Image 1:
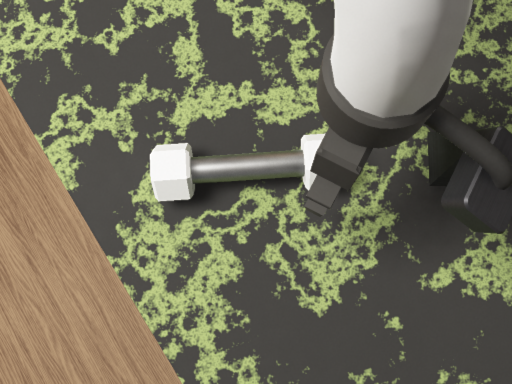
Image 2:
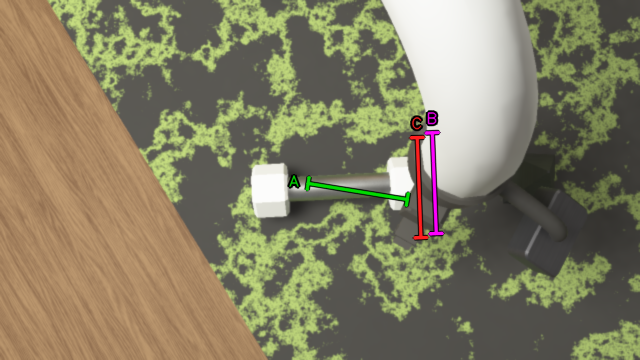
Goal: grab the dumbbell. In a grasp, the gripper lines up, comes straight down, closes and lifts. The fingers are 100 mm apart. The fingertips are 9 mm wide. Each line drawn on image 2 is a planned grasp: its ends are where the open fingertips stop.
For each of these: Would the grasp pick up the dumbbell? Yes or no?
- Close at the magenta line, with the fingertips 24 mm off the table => No
